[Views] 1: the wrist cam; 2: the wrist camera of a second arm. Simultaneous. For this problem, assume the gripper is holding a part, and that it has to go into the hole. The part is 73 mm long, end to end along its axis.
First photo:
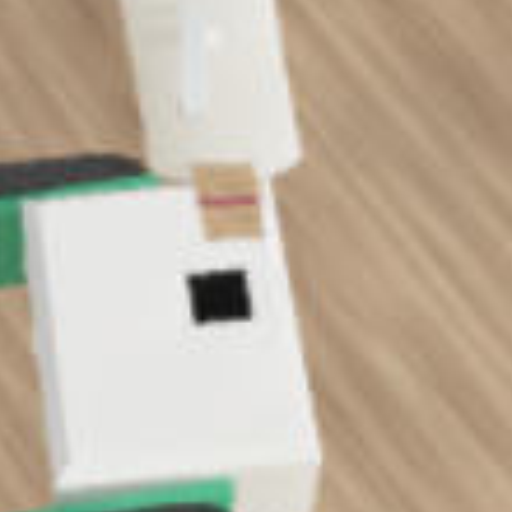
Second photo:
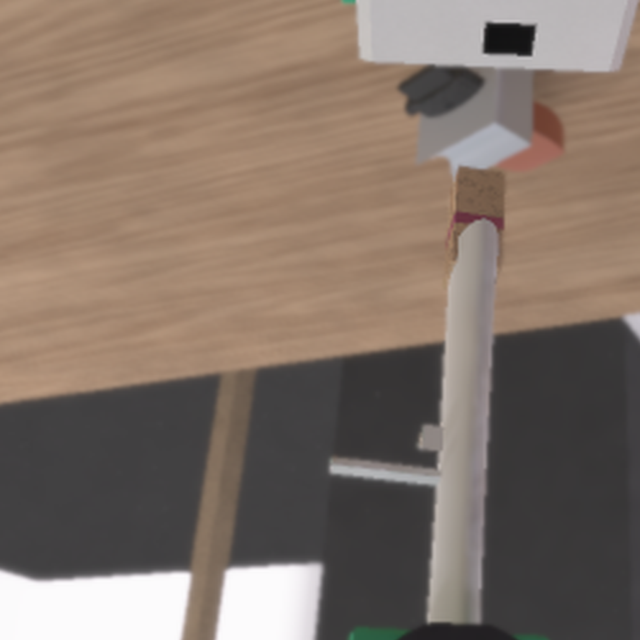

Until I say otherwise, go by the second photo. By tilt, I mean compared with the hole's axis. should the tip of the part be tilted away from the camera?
no
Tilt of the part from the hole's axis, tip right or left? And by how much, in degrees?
Right, 2 degrees
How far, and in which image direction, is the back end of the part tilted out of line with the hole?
2° to the left
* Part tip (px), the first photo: (234, 215)
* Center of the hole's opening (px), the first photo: (219, 296)
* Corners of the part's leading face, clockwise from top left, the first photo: (205, 191), (263, 188), (264, 239), (205, 243)
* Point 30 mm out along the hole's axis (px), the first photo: (234, 118)
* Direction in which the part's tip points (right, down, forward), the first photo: [0.14, 0.42, 0.90]
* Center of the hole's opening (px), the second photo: (509, 39)
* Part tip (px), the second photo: (477, 183)
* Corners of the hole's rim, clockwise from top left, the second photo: (485, 22), (536, 24), (531, 55), (482, 53)
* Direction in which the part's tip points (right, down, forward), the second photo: [0.03, -0.80, 0.60]
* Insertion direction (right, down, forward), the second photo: [0.00, -0.88, 0.48]
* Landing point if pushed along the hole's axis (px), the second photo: (478, 38)
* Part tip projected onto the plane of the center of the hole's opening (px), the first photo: (224, 327)
